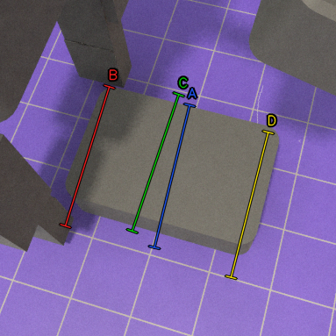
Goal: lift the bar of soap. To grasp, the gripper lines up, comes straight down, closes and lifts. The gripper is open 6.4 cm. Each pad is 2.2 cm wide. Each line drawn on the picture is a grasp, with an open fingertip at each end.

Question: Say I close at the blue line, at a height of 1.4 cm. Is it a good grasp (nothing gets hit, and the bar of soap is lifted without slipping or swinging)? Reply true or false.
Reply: true
